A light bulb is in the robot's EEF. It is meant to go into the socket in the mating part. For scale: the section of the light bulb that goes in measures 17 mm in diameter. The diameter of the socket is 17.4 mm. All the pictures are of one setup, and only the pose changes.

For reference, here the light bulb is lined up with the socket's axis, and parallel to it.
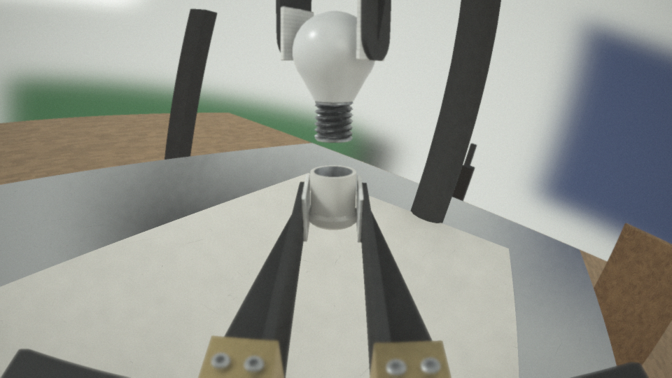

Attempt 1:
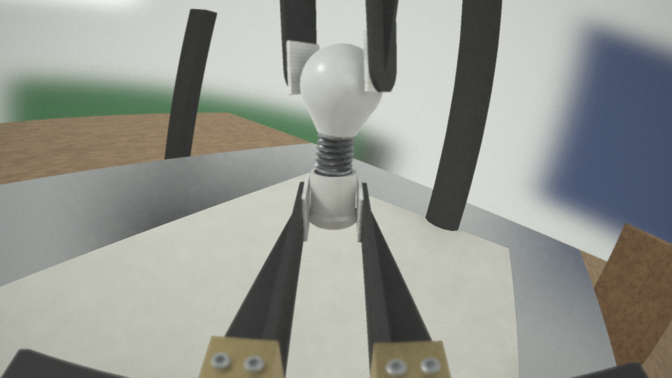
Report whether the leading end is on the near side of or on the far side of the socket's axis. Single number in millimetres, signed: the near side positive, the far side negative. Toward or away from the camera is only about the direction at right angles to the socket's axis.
0

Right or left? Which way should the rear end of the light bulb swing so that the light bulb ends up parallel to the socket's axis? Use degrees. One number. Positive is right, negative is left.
-5

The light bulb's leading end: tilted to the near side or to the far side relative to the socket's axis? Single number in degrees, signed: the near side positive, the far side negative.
-2

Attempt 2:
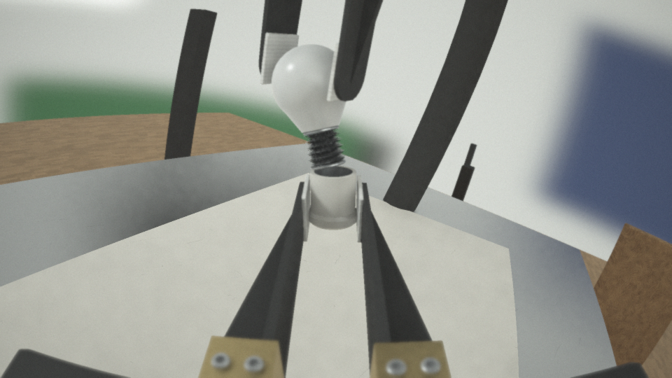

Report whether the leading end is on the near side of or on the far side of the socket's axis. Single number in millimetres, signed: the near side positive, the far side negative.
-2

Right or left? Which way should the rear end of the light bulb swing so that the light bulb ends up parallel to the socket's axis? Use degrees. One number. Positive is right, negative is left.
12

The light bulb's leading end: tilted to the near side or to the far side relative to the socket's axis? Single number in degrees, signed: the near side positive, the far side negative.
9

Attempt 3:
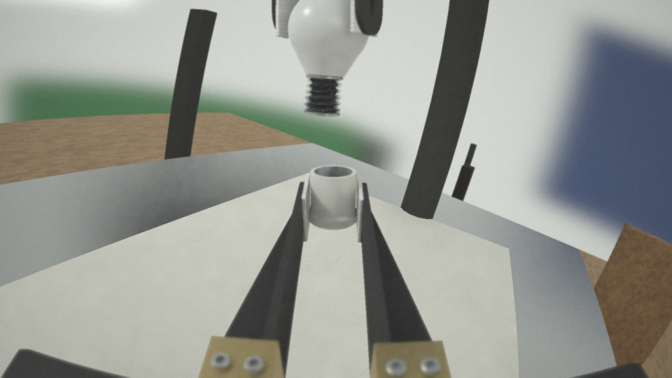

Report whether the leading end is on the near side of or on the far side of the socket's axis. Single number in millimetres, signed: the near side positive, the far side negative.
-3

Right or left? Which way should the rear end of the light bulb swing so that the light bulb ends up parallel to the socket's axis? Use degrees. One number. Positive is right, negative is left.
-4

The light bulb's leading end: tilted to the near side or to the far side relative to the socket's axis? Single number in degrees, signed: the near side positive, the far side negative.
2

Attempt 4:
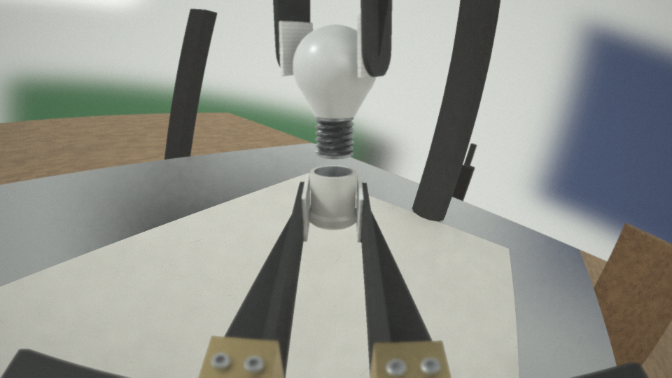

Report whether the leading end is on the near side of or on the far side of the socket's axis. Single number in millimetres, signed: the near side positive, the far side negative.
3

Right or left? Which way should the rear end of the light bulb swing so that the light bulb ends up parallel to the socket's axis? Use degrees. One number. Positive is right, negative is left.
0

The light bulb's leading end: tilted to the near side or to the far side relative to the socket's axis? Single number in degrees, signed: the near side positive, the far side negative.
0

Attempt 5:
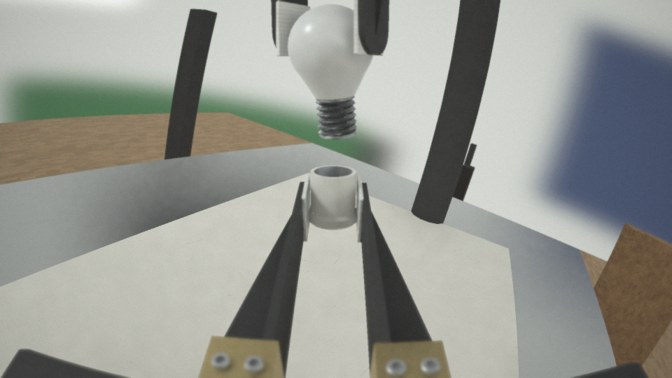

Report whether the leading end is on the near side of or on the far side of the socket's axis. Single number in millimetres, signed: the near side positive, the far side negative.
1

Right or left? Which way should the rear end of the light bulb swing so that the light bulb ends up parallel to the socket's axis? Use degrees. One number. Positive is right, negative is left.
5

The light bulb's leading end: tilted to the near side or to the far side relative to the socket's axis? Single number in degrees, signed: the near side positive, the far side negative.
-5

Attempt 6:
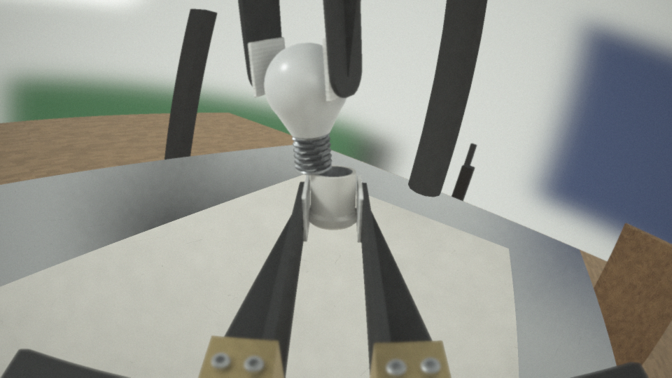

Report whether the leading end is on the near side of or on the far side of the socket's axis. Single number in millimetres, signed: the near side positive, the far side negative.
-1

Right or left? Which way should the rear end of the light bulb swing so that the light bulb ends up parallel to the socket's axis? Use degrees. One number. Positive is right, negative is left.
4

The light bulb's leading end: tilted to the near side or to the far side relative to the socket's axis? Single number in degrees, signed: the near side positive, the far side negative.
-7

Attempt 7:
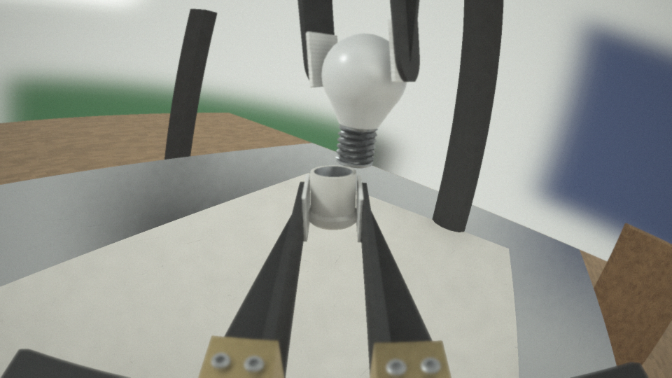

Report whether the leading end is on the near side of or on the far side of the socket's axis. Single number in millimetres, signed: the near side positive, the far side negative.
2

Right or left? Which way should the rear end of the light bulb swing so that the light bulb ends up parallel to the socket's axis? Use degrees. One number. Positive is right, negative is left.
-5

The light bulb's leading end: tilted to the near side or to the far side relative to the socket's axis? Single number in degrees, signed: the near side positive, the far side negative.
-3
